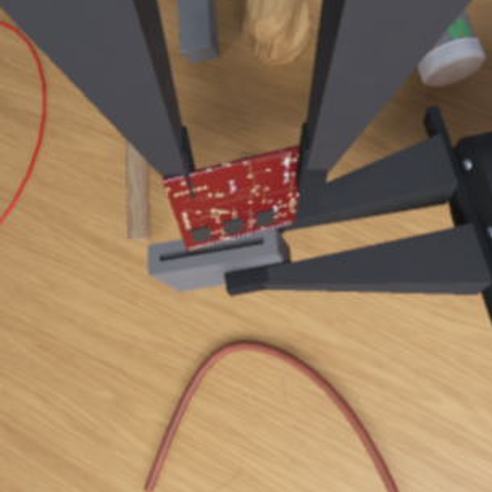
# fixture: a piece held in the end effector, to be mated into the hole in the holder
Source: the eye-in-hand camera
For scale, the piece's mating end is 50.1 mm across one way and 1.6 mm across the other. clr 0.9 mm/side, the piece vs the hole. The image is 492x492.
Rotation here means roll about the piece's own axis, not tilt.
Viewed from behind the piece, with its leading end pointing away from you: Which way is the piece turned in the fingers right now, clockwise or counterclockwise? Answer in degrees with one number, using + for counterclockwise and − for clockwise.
+13.5
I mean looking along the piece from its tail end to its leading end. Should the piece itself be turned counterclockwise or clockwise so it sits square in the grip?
Clockwise
